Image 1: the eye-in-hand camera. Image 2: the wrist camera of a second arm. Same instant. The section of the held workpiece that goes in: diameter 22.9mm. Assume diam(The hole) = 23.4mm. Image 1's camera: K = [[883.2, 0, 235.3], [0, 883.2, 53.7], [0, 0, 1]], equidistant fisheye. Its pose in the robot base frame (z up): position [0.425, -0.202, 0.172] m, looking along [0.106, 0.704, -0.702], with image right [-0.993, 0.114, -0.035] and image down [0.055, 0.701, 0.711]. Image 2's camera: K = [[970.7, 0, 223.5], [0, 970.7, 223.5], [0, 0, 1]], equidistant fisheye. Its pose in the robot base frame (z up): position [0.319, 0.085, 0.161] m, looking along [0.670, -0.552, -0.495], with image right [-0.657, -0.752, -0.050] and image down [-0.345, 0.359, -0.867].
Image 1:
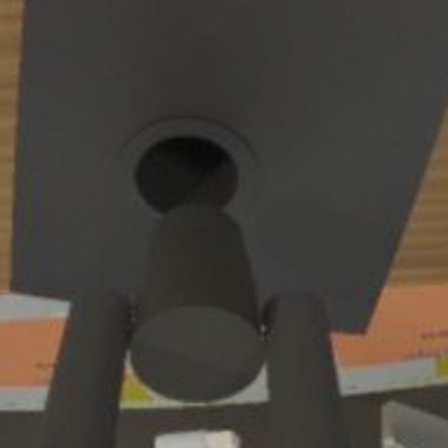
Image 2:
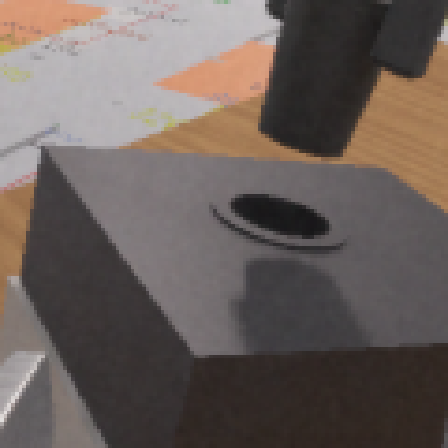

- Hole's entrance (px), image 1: [186, 178]
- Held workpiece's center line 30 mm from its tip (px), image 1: [196, 339]
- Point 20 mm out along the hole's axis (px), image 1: [184, 235]
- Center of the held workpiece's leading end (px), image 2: [300, 140]
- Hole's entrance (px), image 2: [280, 215]
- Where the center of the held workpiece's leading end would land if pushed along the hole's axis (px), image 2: [278, 220]
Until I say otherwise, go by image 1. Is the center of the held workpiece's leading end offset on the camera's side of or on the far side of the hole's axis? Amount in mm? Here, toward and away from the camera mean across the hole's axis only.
Far side, 2 mm
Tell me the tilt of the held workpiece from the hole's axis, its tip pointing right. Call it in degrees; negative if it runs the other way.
-1
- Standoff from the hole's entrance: 19 mm
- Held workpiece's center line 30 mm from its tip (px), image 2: [344, 8]
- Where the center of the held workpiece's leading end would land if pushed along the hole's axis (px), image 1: [198, 188]
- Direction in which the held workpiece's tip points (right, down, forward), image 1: [-0.03, -0.41, 0.91]
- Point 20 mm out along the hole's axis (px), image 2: [303, 132]
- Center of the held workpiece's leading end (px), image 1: [197, 242]
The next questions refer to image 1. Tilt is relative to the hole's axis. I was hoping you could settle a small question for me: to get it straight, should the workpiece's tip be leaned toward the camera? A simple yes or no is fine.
Yes
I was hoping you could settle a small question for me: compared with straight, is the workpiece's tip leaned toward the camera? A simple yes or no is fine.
No
